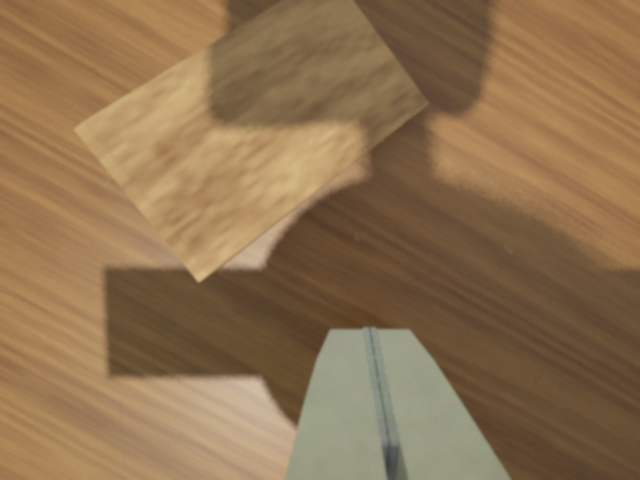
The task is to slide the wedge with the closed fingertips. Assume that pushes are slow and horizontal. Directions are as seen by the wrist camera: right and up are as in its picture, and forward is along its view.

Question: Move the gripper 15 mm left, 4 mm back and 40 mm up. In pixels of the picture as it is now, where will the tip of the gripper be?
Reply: (295, 148)

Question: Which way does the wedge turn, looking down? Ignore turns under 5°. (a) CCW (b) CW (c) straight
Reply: a

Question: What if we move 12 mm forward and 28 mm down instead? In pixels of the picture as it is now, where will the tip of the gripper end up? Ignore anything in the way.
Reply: (362, 450)

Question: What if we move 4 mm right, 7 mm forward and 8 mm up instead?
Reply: (384, 297)
